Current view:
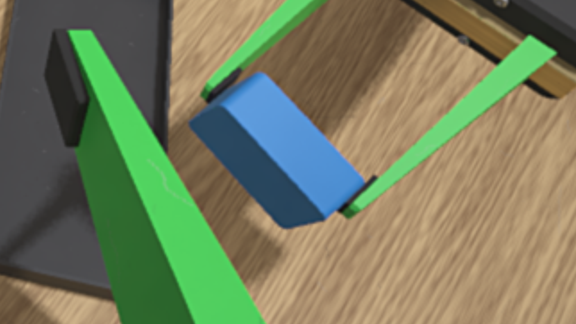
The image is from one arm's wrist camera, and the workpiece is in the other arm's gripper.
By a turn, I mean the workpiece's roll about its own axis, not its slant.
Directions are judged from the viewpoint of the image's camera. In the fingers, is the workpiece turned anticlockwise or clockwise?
clockwise
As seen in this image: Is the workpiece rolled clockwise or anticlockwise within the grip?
clockwise
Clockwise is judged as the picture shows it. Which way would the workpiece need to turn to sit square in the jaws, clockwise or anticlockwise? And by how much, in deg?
anticlockwise, 16 degrees
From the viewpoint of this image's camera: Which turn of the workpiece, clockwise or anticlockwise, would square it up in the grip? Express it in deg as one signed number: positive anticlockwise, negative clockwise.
16
